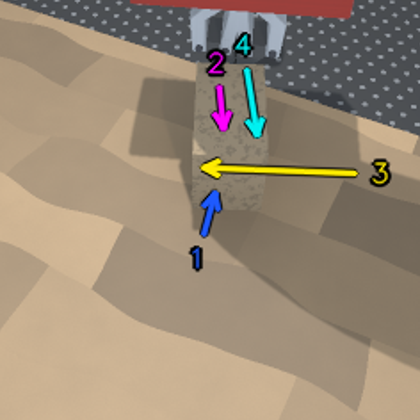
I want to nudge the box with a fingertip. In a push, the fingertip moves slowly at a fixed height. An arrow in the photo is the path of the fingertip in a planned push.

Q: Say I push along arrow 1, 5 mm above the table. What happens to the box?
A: It slides along with almost no turn.
